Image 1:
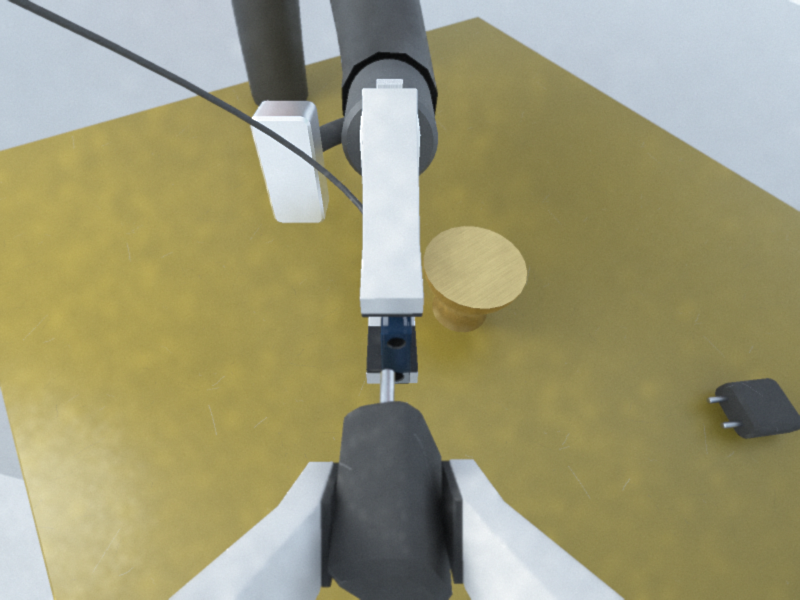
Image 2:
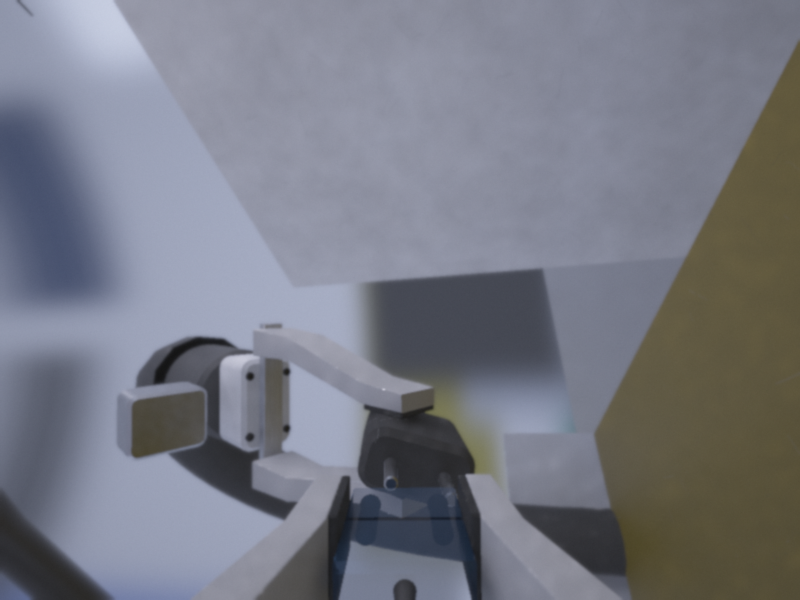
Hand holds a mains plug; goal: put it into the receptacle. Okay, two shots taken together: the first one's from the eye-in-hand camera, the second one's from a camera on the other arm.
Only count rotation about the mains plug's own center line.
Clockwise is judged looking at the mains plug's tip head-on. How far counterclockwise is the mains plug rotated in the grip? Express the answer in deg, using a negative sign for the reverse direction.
-16
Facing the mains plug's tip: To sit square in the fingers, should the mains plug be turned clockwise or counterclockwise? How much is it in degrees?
counterclockwise, 16 degrees
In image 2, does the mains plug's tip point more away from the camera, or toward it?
toward
